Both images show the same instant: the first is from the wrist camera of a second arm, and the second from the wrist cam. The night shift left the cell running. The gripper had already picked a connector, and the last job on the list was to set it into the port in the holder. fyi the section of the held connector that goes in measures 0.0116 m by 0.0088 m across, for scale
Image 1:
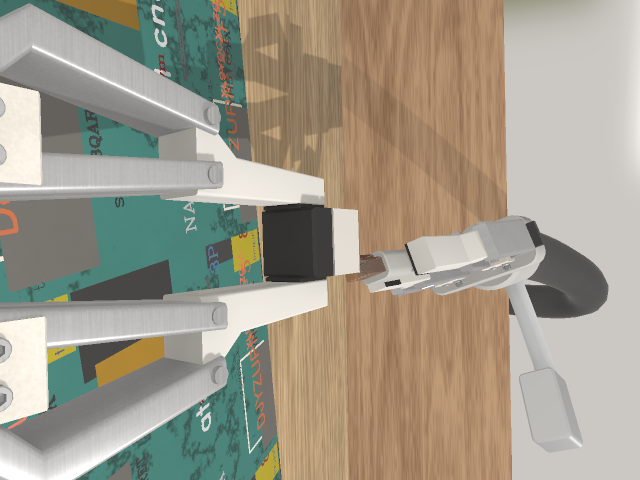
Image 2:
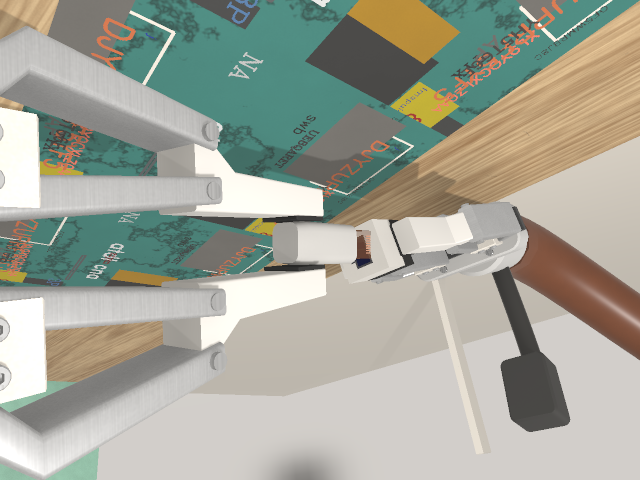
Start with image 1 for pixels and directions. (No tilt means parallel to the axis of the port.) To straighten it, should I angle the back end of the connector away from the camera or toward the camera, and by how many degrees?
Toward the camera, 2 degrees
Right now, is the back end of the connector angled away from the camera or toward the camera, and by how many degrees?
Away from the camera, 2 degrees
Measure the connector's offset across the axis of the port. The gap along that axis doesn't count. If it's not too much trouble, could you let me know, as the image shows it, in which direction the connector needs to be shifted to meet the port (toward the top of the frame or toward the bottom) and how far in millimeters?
Toward the top of the frame, 11.8 mm
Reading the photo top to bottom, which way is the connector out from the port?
Toward the bottom
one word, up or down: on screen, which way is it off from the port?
down
